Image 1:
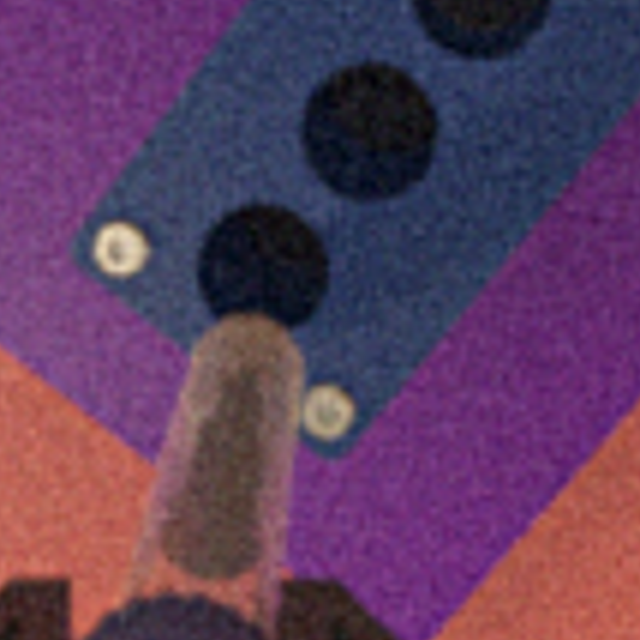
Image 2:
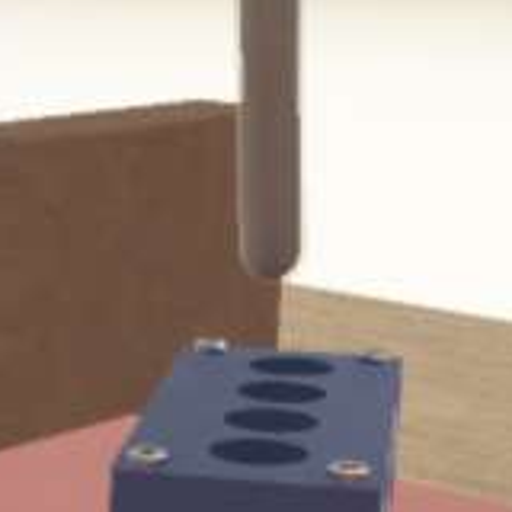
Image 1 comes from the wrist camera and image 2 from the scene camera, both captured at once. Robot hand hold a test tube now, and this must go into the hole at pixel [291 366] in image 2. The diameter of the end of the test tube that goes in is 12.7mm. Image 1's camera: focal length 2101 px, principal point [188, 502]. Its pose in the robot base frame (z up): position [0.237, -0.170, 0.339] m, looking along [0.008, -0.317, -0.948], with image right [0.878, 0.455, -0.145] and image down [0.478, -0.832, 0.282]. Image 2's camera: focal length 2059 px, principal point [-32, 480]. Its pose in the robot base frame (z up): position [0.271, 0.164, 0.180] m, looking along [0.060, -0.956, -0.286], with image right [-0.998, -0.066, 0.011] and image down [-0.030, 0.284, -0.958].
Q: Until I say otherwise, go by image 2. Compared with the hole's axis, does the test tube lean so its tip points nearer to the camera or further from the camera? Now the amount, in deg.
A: Further, 1°
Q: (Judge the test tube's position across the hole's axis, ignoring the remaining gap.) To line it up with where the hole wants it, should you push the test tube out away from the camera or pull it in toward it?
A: Pull in
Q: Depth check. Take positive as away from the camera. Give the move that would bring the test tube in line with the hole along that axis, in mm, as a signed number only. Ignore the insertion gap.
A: -6.2
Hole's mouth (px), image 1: [262, 270]
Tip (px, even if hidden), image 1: [249, 359]
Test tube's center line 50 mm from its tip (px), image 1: [221, 491]
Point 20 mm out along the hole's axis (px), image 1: [242, 302]
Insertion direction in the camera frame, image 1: [0.15, -0.28, 0.95]
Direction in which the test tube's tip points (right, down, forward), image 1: [0.08, -0.31, 0.95]
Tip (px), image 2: [273, 282]
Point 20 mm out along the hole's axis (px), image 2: [297, 263]
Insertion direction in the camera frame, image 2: [-0.01, 0.96, 0.29]
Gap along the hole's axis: 15.0 mm
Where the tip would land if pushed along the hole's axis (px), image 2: [269, 358]
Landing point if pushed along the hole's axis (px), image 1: [263, 332]
